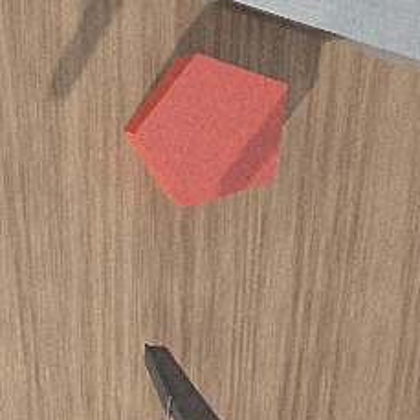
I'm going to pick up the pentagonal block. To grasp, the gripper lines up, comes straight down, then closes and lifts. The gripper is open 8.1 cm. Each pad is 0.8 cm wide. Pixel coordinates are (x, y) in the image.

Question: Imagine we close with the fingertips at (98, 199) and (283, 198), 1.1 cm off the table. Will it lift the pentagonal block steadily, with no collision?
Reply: No
